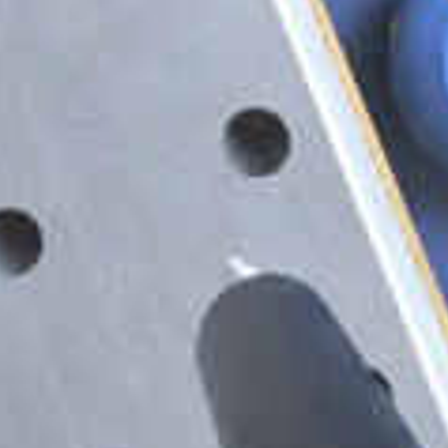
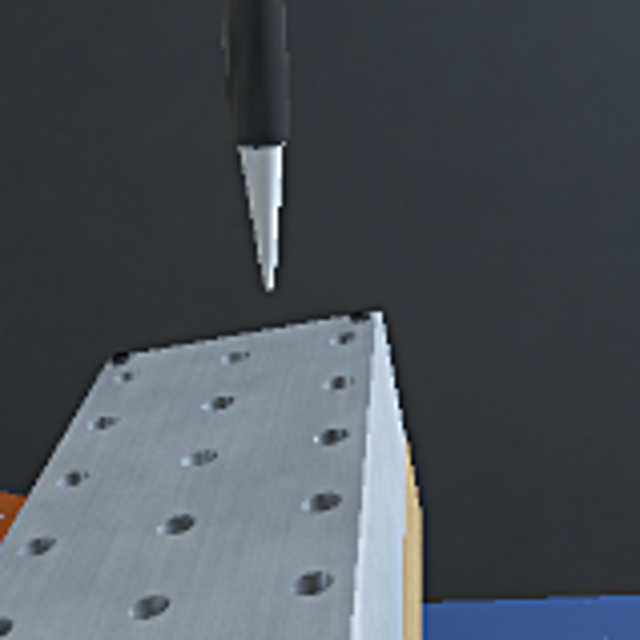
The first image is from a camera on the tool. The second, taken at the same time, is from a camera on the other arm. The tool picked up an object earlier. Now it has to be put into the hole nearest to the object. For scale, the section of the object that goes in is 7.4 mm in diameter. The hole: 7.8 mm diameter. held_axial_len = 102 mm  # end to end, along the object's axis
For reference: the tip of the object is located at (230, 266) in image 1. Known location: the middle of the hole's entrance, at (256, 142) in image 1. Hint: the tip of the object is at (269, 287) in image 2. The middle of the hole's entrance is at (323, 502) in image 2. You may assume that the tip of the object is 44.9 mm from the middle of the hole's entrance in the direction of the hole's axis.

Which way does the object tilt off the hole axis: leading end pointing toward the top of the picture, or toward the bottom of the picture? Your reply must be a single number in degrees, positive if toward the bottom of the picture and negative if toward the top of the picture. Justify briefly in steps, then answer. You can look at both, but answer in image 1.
Leading end at (230, 266)
30 mm back along its center line: (276, 366)
If it were straight, that would be at (198, 393)
The difference has a component of 25.6 px toward the top of the picture
At about 15.64 px/mm, that's 25.6 / 15.64 = 1.6 mm
Its tail end leans asin(1.6 / 30) = 3° that way, so its leading end points toward the bottom of the picture
Final answer: 3

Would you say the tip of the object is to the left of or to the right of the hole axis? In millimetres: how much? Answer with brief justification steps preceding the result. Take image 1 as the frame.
Leading end at (230, 266), hole at (256, 142)
Gap along the axis ≈ 44.9 mm
Pushed straight in, it lands at (258, 155)
Its miss has a component of 1.8 px to the right
Scale that way ≈ 8.81 px/mm
Offset = 1.8 / 8.81 = 0.2 mm
Final answer: right, 0.2 mm

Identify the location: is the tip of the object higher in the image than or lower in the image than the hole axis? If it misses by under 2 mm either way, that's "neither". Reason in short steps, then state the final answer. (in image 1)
Leading end at (230, 266), hole at (256, 142)
Gap along the axis ≈ 44.9 mm
Pushed straight in, it lands at (258, 155)
Its miss has a component of 12.6 px toward the bottom of the picture
Scale that way ≈ 8.99 px/mm
Offset = 12.6 / 8.99 = 1.4 mm
Final answer: neither
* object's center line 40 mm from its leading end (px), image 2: (255, 42)
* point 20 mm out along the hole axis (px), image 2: (301, 410)
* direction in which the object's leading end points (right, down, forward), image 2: [0.02, 0.83, 0.55]
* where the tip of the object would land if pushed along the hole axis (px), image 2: (320, 505)
